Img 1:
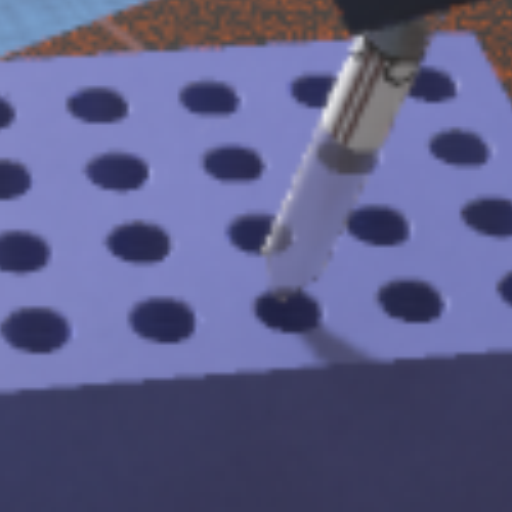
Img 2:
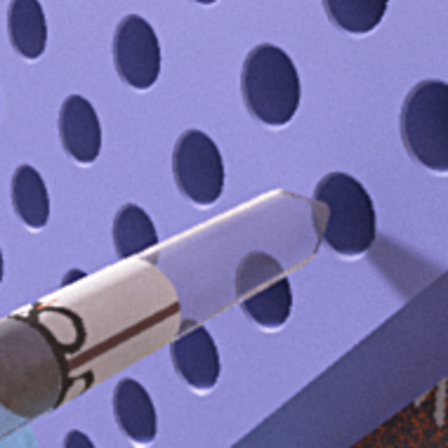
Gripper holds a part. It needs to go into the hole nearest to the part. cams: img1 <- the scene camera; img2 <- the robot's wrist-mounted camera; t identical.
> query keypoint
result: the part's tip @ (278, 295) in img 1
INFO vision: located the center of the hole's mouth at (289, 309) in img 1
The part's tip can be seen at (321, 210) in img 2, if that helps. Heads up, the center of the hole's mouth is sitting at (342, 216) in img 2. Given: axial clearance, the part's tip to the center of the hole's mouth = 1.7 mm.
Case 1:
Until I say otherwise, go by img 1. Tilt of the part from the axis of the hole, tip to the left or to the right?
Left
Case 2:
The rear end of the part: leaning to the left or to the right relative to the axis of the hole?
Right
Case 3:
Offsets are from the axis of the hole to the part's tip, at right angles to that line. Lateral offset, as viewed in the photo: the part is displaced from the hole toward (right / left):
Left
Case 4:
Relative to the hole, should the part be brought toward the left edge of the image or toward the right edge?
It should be brought toward the right edge.
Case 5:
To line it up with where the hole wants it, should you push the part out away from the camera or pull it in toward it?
Pull in
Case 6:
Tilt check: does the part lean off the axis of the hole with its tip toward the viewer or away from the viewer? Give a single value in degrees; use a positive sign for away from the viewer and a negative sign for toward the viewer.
9
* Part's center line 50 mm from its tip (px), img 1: (361, 111)
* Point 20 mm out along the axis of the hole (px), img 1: (297, 223)
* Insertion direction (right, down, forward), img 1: [-0.04, 0.87, 0.49]
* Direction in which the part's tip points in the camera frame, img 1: [-0.25, 0.74, 0.62]
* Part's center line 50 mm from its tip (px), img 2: (122, 314)
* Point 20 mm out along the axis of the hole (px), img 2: (243, 241)
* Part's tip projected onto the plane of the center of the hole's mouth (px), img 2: (329, 208)
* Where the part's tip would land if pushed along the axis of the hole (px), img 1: (277, 302)
